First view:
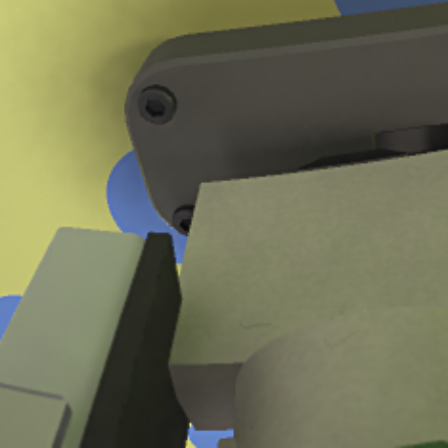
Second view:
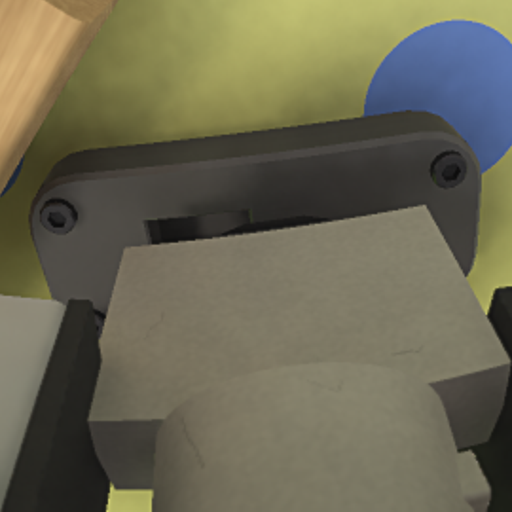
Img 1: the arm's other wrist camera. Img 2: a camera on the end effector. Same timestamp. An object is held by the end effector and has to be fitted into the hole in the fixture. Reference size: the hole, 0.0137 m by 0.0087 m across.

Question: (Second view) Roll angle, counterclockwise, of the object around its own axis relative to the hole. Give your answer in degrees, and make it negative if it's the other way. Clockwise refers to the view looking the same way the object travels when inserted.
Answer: 1
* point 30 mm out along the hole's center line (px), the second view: x=190, y=415
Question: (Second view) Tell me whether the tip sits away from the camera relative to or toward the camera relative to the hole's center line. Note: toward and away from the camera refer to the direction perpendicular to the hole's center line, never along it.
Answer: toward
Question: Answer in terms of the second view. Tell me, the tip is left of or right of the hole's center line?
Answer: right
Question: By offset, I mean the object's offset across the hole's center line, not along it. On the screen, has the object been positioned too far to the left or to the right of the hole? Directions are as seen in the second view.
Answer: It has been positioned too far to the right.
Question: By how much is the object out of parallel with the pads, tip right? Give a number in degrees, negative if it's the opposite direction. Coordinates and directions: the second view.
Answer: 0
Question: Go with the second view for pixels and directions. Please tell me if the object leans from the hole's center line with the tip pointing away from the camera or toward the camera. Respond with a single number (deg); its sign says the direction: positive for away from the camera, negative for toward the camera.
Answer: 0
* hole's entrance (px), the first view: x=428, y=155
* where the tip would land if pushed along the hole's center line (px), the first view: x=353, y=167
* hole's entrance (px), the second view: x=201, y=244
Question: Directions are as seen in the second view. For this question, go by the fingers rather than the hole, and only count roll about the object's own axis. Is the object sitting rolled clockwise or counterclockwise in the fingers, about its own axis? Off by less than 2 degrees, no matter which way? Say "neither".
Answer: counterclockwise
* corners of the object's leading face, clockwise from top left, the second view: x=244, y=223, x=303, y=215, x=307, y=245, x=249, y=253
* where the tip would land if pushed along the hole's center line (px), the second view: x=276, y=234
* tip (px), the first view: x=353, y=168
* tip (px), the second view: x=276, y=235
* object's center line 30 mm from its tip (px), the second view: x=297, y=406
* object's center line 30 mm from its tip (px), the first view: x=376, y=346
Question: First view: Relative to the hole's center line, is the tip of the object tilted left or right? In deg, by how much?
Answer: 0 degrees
